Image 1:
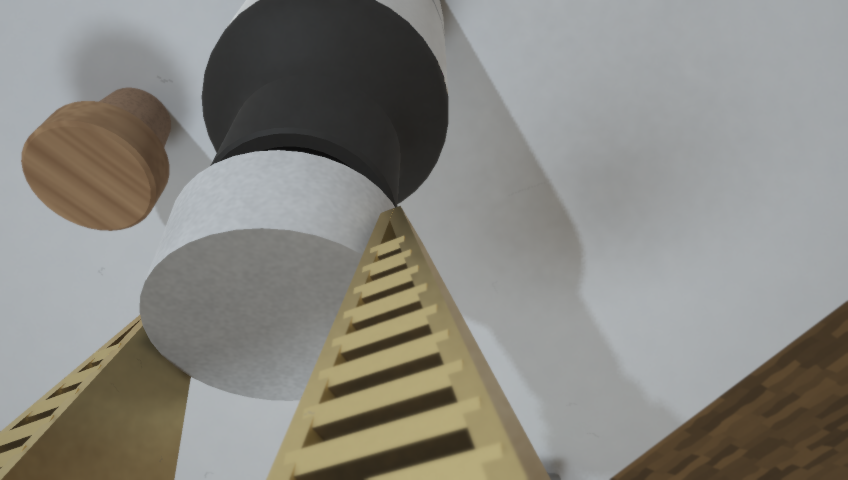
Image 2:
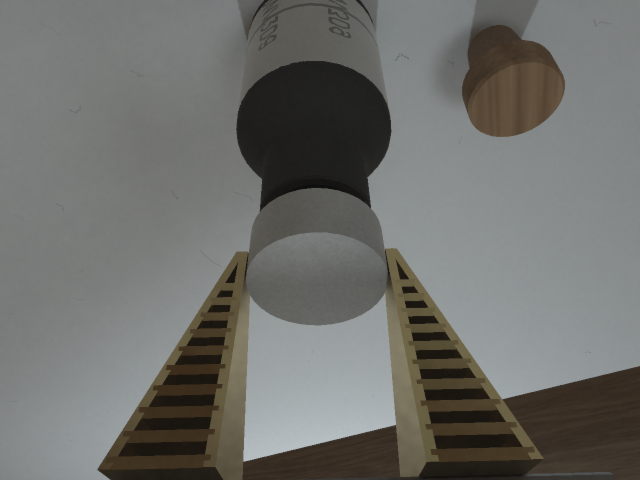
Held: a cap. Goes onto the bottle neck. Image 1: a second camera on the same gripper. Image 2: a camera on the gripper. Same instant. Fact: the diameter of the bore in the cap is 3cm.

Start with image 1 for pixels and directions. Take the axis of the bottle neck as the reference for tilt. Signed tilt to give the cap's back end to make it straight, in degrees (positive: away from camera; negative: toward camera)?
-4°
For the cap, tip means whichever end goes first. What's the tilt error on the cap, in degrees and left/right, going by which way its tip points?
4° left
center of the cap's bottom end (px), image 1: (290, 244)
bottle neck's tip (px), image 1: (299, 216)
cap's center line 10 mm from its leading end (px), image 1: (282, 296)
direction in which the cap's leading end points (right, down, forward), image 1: [-0.05, -0.68, 0.73]
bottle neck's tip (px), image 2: (315, 217)
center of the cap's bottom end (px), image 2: (316, 238)
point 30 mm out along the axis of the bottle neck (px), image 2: (317, 317)
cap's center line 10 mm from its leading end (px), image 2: (317, 267)
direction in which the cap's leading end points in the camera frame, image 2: [-0.02, -0.70, 0.71]
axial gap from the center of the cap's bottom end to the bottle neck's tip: 7.0 mm
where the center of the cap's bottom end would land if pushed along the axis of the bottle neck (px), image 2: (316, 217)
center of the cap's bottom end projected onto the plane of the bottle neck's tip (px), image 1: (298, 216)
